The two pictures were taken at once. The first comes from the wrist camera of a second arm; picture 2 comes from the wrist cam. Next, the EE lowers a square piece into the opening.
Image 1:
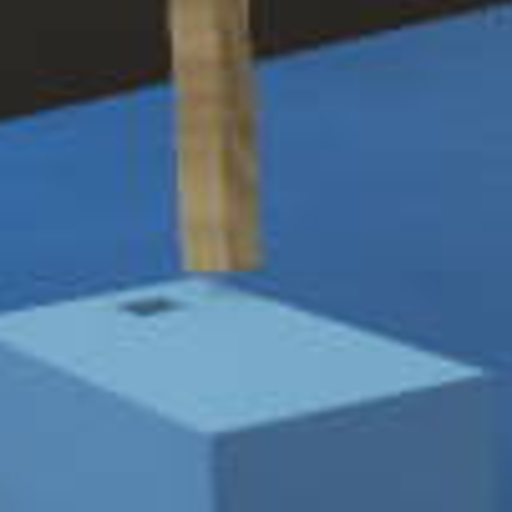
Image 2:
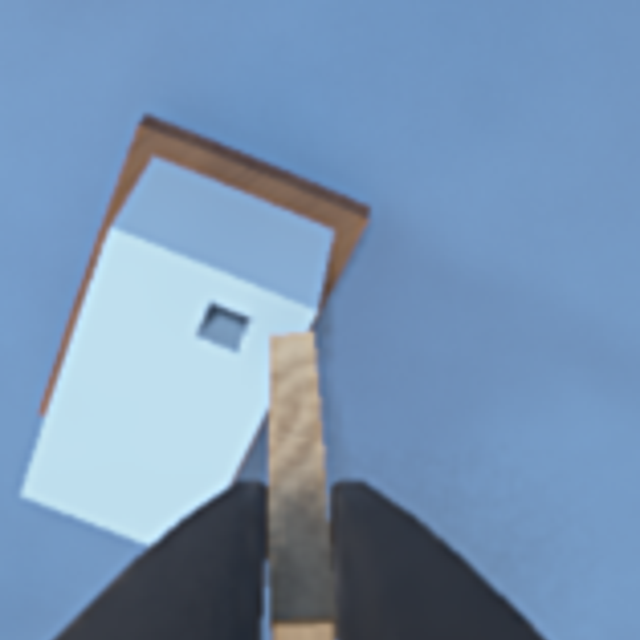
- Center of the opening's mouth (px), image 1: (154, 305)
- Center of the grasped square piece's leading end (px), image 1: (221, 271)
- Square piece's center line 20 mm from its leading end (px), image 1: (214, 126)
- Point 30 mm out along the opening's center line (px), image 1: (139, 85)
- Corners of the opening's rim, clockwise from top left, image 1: (114, 305), (165, 295), (194, 306), (142, 316)
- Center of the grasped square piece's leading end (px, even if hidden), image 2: (291, 351)
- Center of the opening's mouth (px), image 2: (223, 328)
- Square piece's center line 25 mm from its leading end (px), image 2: (294, 427)
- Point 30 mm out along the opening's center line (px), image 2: (189, 431)
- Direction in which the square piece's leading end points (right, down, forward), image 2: [-0.03, -0.59, 0.81]
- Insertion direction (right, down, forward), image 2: [0.11, -0.65, 0.75]
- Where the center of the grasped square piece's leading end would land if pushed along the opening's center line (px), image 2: (292, 344)
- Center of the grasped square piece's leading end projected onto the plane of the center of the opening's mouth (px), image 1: (222, 288)
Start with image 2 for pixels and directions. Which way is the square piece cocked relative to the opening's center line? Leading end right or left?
Left
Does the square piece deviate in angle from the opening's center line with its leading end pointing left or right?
Left
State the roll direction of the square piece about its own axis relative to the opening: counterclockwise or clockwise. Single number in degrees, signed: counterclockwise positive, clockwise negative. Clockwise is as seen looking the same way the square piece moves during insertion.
+24
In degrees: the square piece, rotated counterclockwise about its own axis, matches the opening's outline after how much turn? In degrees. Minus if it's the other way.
-24
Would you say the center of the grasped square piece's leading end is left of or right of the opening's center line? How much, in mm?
12.2 mm right
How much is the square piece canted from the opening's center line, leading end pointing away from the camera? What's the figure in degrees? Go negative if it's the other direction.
+7
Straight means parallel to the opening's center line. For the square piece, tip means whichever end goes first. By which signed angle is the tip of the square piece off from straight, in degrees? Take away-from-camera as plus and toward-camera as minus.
+7°
